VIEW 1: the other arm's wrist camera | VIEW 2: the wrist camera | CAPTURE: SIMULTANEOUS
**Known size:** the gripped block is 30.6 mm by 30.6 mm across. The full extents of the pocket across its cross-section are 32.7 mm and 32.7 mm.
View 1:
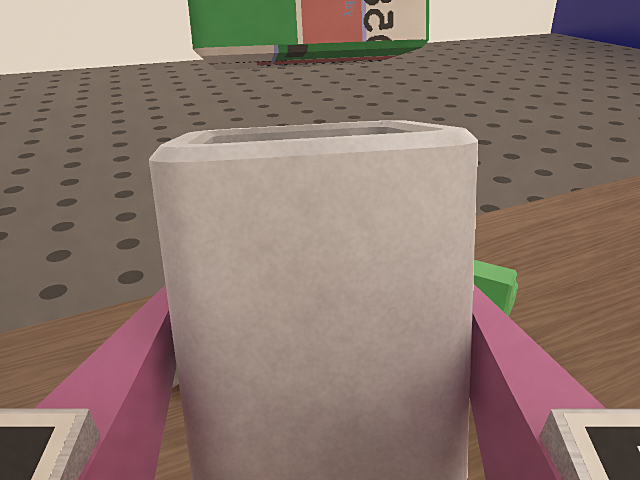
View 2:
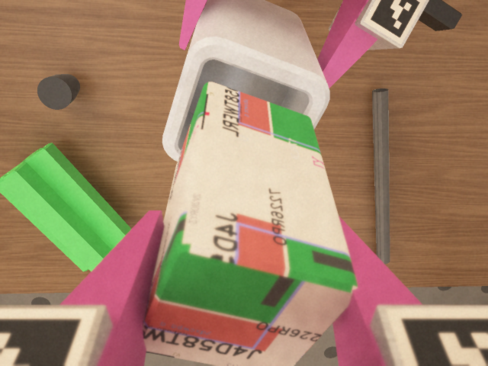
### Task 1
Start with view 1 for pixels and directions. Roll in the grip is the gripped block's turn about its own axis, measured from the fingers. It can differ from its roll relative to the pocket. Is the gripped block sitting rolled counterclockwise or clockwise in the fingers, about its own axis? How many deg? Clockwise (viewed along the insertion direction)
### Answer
20.8 degrees clockwise
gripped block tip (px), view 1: (304, 60)
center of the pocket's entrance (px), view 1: (308, 130)
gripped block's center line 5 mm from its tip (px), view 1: (302, 25)
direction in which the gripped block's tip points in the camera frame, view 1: [0.05, 0.96, 0.26]
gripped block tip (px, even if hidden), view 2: (240, 144)
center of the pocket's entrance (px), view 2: (241, 125)
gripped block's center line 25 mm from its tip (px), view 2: (240, 201)
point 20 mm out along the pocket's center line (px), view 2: (240, 163)
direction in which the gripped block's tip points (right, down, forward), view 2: [0.00, -0.62, 0.79]
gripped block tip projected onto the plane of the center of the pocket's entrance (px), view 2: (241, 125)
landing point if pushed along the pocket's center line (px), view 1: (308, 130)
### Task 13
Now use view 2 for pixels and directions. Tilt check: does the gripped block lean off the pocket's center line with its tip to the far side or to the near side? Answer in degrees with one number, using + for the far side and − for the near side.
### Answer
-0.1
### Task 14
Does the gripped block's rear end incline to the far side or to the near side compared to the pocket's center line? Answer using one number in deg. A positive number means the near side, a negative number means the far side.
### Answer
-0.1
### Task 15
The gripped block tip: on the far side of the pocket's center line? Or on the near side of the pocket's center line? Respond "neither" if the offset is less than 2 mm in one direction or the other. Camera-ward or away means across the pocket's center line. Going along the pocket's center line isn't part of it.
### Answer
neither
